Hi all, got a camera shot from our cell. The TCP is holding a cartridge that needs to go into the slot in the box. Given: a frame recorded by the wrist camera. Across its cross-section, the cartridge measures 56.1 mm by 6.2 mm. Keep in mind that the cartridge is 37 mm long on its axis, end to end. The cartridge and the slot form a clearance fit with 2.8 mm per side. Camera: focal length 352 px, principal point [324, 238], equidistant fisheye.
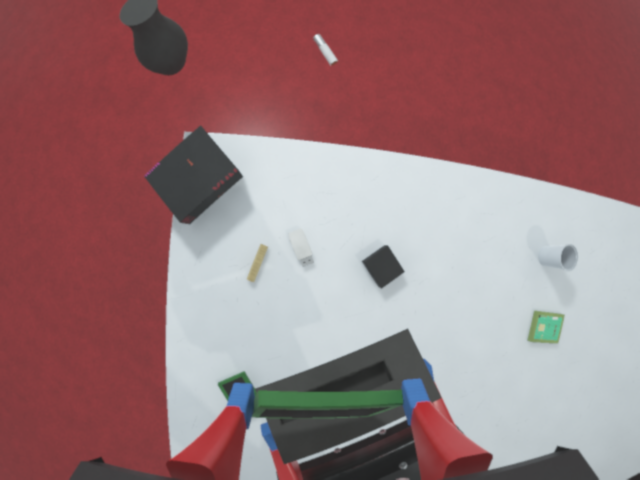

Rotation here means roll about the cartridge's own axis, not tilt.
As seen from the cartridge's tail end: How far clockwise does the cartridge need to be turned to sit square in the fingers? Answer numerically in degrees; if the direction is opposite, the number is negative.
+2
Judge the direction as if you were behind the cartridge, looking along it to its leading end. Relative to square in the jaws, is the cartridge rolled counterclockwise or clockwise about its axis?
Counterclockwise
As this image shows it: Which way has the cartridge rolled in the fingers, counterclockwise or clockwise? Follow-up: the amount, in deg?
Counterclockwise, 2°
